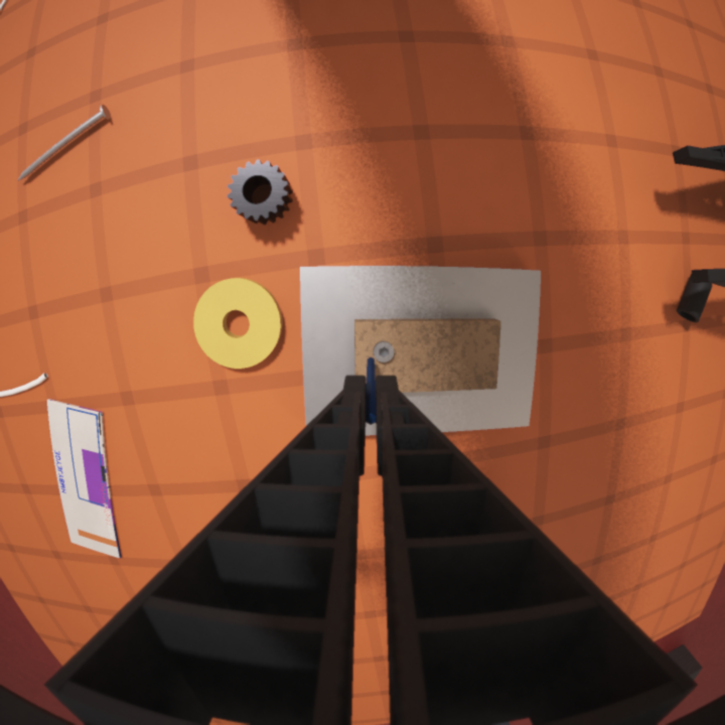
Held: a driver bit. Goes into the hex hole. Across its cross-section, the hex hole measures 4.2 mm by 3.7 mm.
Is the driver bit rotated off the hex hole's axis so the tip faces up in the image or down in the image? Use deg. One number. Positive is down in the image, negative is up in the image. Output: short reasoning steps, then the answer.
Tip at (370, 360)
50 mm back along its center line: (370, 413)
If it were straight, that would be at (384, 401)
The difference has a component of 12.2 px down in the image
At about 3.35 px/mm, that's 12.2 / 3.35 = 3.6 mm
Its back end leans asin(3.6 / 50) = 4° that way, so its tip points up in the image
Answer: -4
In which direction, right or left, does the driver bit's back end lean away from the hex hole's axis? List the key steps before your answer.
Tip at (370, 360)
50 mm back along its center line: (370, 413)
If it were straight, that would be at (384, 401)
The difference has a component of 13.3 px left
At about 3.55 px/mm, that's 13.3 / 3.55 = 3.7 mm
Its back end leans asin(3.7 / 50) = 4° that way, so its tip points right
Answer: Left
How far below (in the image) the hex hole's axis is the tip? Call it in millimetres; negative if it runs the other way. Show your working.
Tip at (370, 360), hex hole at (383, 352)
Gap along the axis ≈ 4.6 mm
Pushed straight in, it lands at (370, 358)
Its miss has a component of 5.8 px down in the image
Scale that way ≈ 2.39 px/mm
Offset = 5.8 / 2.39 = 2.4 mm
Answer: 2.4
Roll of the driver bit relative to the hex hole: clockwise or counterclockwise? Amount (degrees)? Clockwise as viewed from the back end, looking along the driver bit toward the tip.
Hard to tell from this view: somewhere between 18° clockwise and 11° counterclockwise. A closer look or another angle would help.
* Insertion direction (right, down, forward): [-0.08, -0.21, 0.97]
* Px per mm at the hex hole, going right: 2.4
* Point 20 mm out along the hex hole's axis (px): (389, 363)
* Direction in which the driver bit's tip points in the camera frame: [0.00, -0.28, 0.96]
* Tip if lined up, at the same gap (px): (385, 354)
